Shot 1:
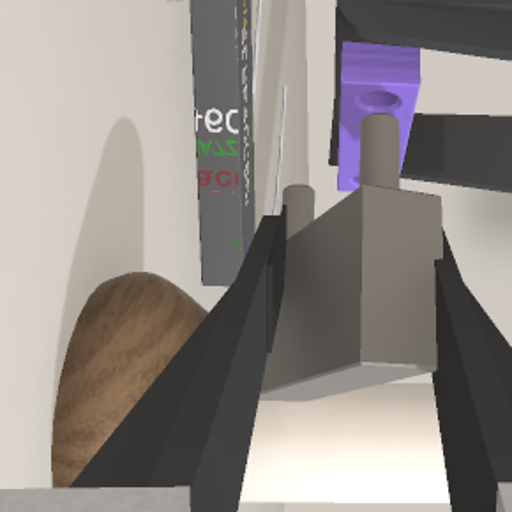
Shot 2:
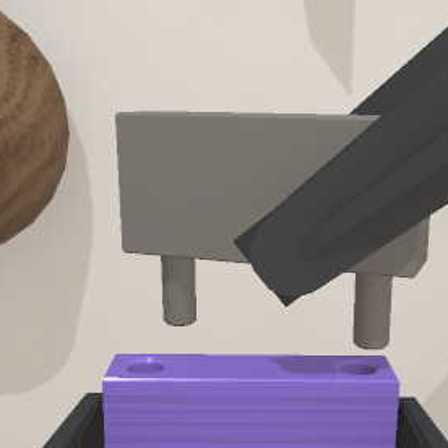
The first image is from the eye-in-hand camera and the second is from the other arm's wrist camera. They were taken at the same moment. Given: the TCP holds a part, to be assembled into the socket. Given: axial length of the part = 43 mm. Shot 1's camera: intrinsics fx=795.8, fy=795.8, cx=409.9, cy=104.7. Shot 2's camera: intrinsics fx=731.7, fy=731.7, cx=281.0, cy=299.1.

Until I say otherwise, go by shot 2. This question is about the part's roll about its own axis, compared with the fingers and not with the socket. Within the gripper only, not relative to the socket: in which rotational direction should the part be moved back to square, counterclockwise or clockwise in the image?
Counterclockwise

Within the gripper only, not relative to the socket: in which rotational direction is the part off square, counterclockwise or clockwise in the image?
Clockwise

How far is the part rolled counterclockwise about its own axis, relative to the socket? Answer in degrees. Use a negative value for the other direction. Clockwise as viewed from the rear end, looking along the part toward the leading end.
-22

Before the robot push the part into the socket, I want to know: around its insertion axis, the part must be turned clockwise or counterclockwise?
Counterclockwise

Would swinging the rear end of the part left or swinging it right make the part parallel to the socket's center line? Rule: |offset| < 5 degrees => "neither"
neither

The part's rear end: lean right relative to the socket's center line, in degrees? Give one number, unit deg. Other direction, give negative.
-1

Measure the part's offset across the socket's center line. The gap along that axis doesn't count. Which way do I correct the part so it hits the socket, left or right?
left

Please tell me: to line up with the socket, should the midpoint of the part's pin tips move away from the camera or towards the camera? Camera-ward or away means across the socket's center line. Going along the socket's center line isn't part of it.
towards

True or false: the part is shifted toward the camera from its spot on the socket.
False
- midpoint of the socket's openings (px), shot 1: x=372, y=146
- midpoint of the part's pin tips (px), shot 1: x=335, y=157
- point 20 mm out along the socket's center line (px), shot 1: x=370, y=241
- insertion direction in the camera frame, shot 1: [0.00, -0.90, 0.44]
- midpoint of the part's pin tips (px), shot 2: x=271, y=333
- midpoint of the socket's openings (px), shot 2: x=252, y=366
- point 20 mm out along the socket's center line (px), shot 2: x=254, y=265
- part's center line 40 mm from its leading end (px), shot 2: x=272, y=130
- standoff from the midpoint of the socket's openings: 4.3 mm
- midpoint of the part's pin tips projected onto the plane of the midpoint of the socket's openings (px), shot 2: x=270, y=353
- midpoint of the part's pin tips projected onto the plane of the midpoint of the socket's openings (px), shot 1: x=336, y=137

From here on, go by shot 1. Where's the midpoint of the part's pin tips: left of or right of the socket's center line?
left

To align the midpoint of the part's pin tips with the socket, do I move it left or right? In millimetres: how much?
right, 7.4 mm
